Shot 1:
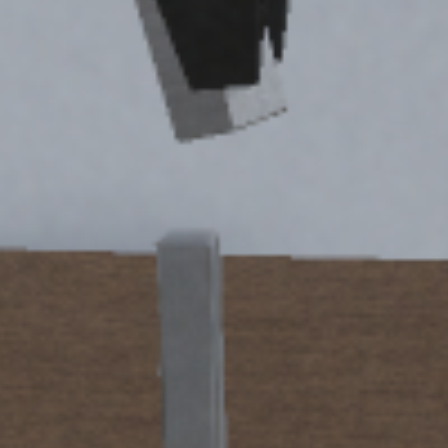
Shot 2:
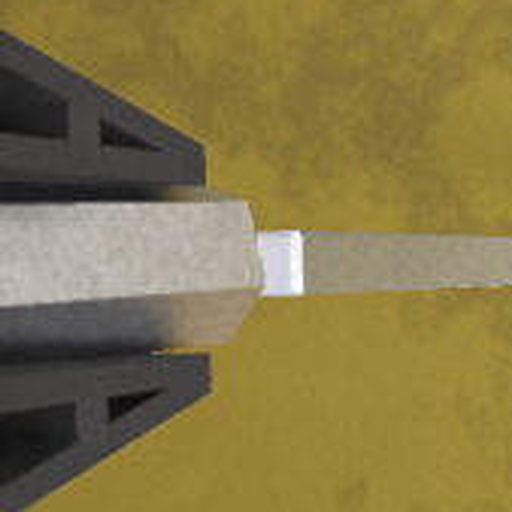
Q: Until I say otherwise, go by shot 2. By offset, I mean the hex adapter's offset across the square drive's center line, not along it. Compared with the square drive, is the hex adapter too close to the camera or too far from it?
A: Too close

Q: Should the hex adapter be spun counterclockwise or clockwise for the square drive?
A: Counterclockwise

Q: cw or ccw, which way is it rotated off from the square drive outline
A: cw

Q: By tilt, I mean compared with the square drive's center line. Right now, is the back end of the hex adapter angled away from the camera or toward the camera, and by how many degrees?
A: Away from the camera, 14 degrees

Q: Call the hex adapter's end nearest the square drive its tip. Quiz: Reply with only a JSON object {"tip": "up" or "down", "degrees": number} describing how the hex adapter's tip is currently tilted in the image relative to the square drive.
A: {"tip": "up", "degrees": 3}

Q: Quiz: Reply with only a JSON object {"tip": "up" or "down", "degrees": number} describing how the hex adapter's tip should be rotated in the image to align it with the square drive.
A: {"tip": "down", "degrees": 3}

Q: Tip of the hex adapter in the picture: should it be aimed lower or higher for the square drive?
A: lower
